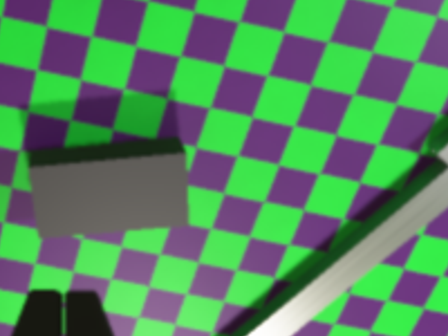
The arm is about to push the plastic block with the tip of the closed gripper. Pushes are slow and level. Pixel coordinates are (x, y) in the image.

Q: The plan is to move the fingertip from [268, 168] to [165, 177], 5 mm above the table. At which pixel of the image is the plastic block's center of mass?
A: [108, 187]

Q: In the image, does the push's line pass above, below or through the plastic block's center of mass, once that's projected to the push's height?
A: Through it

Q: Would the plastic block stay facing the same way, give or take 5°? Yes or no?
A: Yes
